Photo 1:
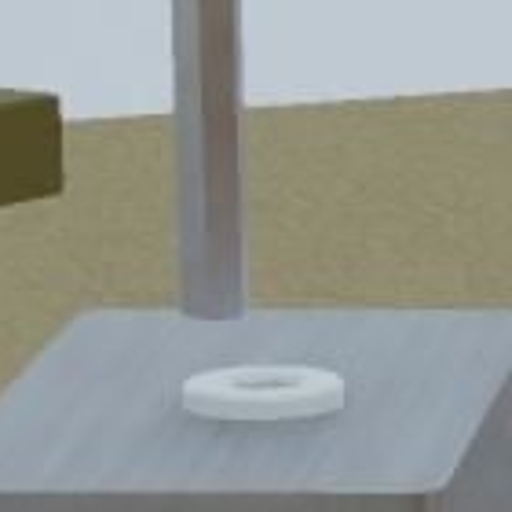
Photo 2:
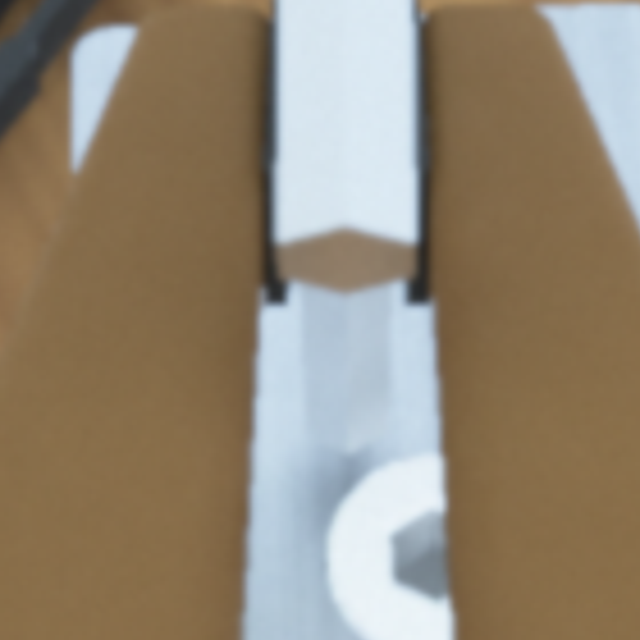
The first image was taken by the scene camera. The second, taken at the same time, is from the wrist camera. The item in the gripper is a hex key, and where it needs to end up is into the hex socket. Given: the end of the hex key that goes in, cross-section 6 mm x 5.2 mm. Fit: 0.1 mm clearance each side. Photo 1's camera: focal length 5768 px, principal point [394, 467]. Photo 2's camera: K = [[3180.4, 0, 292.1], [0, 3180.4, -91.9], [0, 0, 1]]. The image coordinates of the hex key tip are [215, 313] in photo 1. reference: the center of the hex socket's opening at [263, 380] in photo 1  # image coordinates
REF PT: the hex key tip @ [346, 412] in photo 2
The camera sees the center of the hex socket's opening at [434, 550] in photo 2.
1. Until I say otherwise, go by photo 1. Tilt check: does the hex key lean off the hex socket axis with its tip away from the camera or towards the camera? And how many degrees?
2° away
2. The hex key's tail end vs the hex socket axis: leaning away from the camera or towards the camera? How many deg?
2° towards
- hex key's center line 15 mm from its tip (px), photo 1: [210, 133]
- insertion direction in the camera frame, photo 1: [0.02, 0.98, 0.21]
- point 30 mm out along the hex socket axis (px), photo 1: [252, 10]
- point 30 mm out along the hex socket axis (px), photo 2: [442, 324]
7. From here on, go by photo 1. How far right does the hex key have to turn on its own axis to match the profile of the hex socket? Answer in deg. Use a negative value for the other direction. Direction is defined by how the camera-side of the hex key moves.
3
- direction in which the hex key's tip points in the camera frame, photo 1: [0.02, 0.97, 0.25]
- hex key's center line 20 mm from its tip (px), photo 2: [346, 270]
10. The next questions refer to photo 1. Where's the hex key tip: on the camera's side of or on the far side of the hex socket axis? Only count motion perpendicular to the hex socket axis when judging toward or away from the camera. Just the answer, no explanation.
far side
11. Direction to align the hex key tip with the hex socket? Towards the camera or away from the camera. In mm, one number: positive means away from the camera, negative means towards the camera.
-8.4
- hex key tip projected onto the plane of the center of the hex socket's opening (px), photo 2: [347, 440]
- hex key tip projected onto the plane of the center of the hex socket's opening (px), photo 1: [217, 361]
